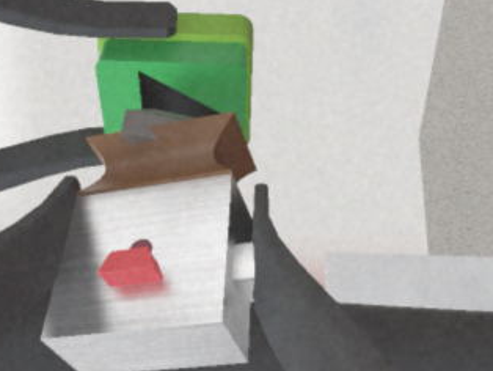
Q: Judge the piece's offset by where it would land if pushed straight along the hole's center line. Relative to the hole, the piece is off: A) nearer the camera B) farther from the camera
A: A

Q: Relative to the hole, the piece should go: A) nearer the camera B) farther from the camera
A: B

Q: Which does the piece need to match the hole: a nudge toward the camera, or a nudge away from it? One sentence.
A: It needs a nudge away from the camera.

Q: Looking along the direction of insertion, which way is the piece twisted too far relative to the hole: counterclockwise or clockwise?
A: counterclockwise

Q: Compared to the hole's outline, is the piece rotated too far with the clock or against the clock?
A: against

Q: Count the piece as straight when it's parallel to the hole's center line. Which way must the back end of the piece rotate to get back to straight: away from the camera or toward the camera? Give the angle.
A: Toward the camera, 11°

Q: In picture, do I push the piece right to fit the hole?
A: No

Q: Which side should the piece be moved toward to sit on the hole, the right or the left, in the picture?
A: left

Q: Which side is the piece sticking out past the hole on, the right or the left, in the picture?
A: right
